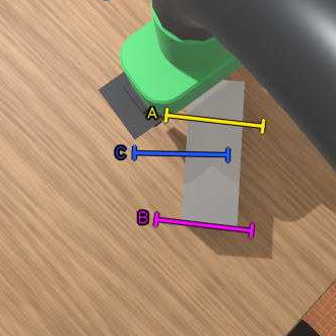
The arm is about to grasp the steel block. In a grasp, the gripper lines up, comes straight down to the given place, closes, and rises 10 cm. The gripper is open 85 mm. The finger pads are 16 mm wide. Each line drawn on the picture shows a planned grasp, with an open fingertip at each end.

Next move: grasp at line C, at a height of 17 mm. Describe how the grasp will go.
A finger hits the steel block on the way in.
